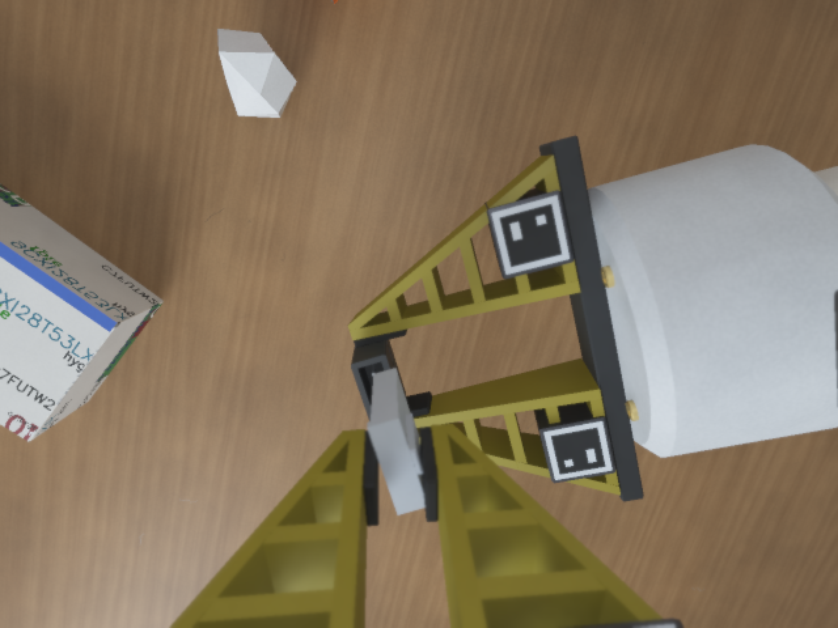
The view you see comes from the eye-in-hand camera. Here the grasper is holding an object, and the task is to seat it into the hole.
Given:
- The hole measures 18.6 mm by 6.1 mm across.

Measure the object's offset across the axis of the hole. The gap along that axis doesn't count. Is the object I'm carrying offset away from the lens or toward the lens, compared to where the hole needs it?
It's offset toward the lens.
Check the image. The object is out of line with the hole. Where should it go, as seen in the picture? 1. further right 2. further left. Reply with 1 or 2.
2
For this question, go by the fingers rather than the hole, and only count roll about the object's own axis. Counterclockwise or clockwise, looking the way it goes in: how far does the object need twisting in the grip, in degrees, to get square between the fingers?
clockwise, 14 degrees
